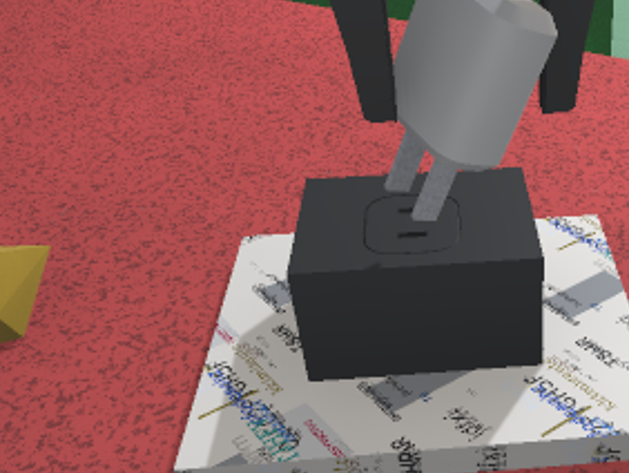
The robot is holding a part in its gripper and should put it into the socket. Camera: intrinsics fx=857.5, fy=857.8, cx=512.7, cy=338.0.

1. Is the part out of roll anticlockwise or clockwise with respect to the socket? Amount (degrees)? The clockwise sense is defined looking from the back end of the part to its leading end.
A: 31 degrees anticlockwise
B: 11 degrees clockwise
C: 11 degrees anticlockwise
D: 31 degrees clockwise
A
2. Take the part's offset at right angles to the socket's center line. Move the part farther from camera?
Yes
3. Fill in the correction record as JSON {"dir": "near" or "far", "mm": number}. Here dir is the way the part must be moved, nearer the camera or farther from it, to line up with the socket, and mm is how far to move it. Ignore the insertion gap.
{"dir": "far", "mm": 14.2}
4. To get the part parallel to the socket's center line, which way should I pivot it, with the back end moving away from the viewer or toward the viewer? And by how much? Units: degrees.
toward, 2 degrees
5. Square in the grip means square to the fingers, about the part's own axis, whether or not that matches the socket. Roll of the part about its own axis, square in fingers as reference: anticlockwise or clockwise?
anticlockwise
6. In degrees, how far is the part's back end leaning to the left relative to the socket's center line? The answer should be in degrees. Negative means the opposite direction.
-25
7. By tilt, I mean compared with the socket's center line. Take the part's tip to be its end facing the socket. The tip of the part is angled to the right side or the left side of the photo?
It is angled to the left side.
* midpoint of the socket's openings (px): (412, 222)
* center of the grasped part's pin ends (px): (409, 204)
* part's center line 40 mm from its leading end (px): (474, 43)
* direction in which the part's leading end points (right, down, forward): [-0.40, 0.78, 0.48]
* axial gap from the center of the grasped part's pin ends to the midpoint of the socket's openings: 12.6 mm
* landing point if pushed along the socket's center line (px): (413, 251)
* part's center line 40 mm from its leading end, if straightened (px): (392, 31)
